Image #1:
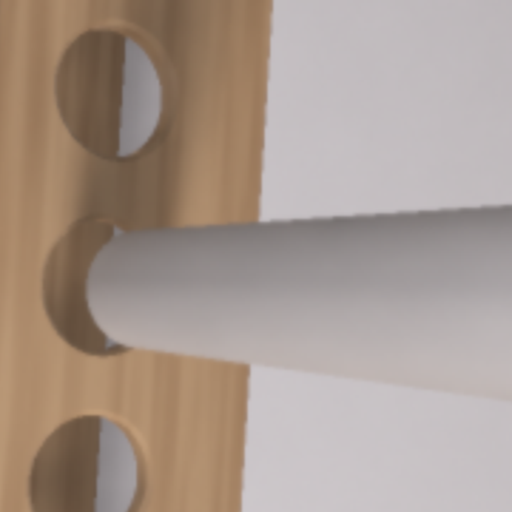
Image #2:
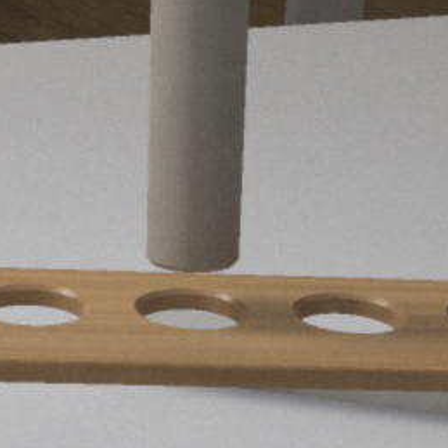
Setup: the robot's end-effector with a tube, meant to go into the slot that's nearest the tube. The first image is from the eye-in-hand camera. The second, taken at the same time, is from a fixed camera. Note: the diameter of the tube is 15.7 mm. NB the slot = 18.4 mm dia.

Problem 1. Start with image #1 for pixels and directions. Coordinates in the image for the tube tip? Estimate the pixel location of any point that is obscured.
[137, 288]
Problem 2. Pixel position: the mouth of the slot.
[105, 285]
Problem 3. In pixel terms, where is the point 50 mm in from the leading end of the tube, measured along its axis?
[356, 297]
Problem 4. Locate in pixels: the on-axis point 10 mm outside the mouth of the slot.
[140, 284]
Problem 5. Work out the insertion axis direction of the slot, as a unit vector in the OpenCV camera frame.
[-0.47, -0.01, 0.88]
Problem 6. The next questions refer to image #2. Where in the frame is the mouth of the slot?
[192, 308]
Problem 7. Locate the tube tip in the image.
[192, 261]
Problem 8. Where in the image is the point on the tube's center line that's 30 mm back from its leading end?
[197, 80]
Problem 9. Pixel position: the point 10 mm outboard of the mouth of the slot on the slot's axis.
[196, 252]
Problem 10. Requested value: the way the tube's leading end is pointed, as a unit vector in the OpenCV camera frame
[-0.03, 0.92, 0.39]
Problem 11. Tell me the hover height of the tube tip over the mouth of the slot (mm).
8.4 mm
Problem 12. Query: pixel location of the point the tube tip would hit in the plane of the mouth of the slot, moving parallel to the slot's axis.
[189, 309]
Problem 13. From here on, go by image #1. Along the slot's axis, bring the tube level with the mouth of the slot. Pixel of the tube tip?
[108, 289]
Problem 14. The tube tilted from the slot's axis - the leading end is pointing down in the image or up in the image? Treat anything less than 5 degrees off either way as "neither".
neither
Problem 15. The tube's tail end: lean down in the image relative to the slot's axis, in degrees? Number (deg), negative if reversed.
1
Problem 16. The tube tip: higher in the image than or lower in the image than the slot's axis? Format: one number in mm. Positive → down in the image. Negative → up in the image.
0.6
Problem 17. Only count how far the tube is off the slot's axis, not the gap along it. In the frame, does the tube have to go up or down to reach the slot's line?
It has to go up in the frame.
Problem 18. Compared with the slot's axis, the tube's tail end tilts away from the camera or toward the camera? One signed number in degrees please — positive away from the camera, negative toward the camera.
-5
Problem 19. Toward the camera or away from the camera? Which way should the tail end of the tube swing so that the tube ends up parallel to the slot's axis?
Away
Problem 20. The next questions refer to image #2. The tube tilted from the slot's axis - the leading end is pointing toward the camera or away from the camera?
Toward
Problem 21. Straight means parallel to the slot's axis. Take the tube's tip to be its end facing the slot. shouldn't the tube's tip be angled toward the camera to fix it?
no
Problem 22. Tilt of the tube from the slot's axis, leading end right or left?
Right
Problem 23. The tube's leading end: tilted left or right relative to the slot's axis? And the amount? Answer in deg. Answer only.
Right, 2 degrees
